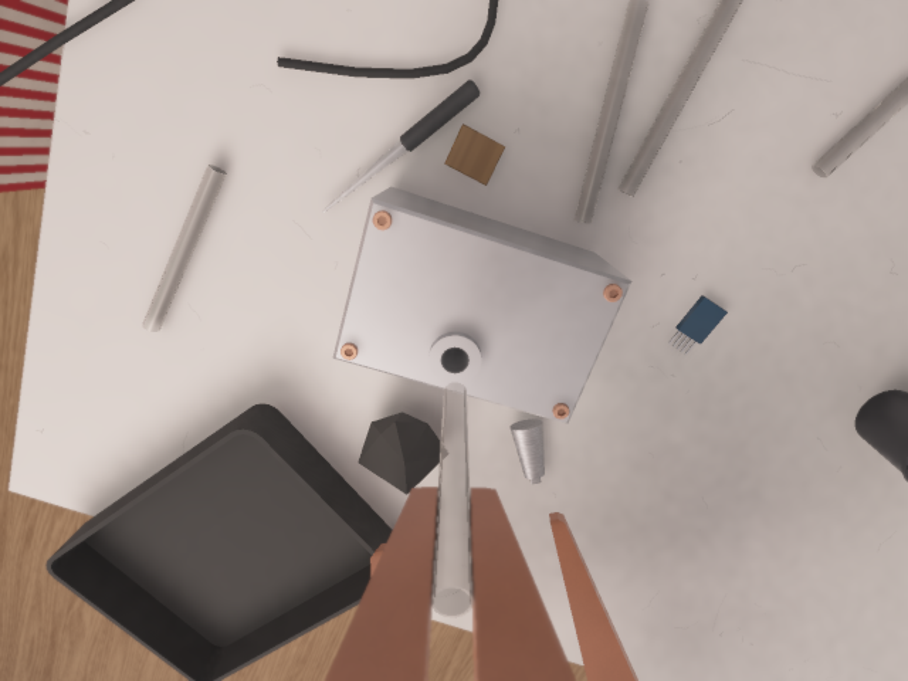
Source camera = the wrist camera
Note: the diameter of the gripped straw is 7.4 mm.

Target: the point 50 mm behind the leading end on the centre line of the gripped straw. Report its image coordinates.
(453, 491)
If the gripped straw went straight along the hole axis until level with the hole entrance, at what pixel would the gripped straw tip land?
(455, 369)
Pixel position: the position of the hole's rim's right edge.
(469, 360)
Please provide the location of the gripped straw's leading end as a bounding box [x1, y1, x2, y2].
[443, 382, 466, 402]
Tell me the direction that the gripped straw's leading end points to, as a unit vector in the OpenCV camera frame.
[-0.01, -0.36, 0.93]
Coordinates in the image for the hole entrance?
(455, 360)
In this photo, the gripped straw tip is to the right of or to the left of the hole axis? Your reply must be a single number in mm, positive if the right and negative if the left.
+0.3
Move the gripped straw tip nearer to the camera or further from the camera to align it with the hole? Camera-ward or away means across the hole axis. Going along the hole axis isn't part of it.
nearer
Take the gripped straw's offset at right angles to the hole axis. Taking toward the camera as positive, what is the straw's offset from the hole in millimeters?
-3.6 mm
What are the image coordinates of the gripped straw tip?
(455, 392)
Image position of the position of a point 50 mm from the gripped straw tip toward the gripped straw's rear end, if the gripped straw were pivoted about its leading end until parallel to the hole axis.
(453, 491)
